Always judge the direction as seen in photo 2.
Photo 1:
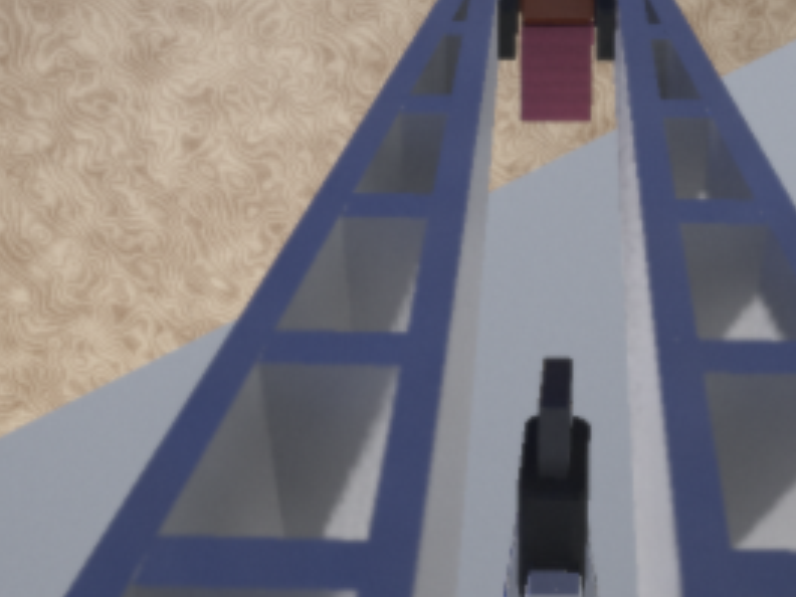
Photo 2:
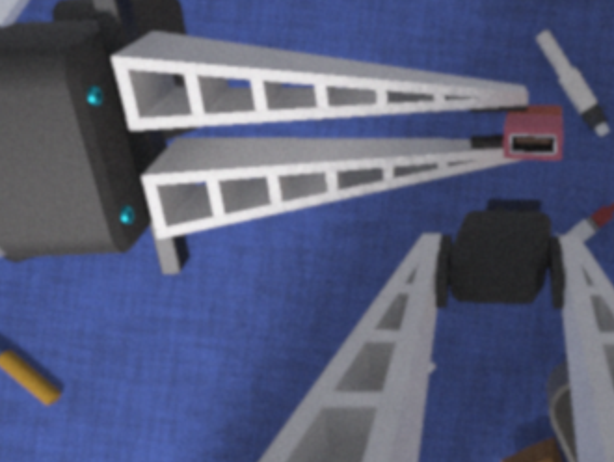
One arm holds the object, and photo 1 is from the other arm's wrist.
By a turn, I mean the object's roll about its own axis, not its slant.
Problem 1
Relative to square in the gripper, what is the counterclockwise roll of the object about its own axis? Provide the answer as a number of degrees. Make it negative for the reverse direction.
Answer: 4
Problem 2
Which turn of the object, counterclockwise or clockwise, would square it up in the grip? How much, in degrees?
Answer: Clockwise, 4°
